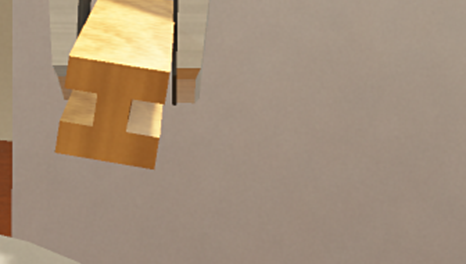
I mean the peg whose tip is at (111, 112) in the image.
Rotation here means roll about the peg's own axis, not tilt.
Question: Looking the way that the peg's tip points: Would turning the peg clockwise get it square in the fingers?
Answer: Yes
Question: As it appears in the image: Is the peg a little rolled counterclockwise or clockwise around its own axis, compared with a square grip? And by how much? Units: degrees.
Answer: 8.1 degrees clockwise
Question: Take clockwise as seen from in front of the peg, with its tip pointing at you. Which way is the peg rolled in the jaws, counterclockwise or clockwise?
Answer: Clockwise
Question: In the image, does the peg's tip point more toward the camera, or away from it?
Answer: Toward
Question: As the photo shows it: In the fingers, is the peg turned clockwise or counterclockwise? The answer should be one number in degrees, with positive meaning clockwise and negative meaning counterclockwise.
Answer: 8.1
